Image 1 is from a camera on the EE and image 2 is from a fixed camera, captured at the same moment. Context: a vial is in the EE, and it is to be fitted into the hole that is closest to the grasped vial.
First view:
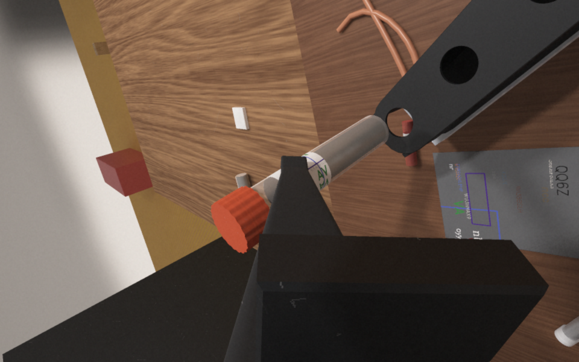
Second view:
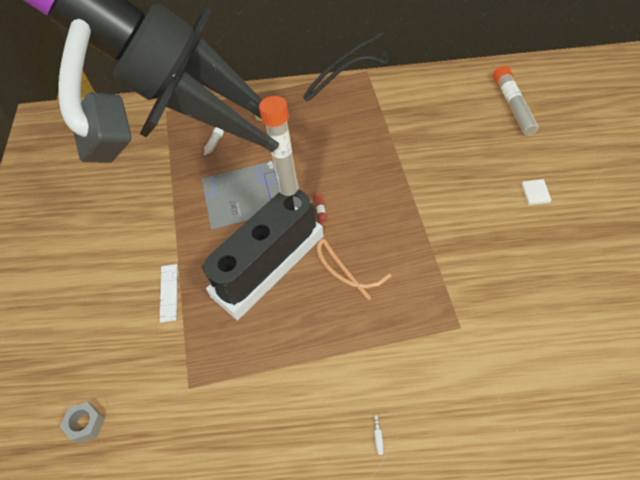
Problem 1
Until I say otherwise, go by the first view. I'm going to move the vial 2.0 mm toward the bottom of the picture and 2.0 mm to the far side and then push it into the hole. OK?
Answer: No. Tilt the vial's rear end 6 degrees toward the top of the picture and 3 degrees to the near side, pivoting on its tip. Then make that move, and slide it straight in.
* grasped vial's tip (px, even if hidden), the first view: (375, 130)
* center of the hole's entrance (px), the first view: (398, 122)
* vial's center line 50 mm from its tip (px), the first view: (319, 167)
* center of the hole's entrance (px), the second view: (292, 202)
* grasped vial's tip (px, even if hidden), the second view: (288, 189)
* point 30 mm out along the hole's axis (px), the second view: (289, 185)
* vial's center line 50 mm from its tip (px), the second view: (281, 153)
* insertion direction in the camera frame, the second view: [0.07, 0.52, 0.85]
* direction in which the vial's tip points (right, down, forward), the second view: [0.08, 0.61, 0.79]
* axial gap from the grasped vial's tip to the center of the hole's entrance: 27.8 mm
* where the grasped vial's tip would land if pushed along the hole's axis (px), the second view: (291, 205)
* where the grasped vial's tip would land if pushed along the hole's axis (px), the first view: (399, 118)
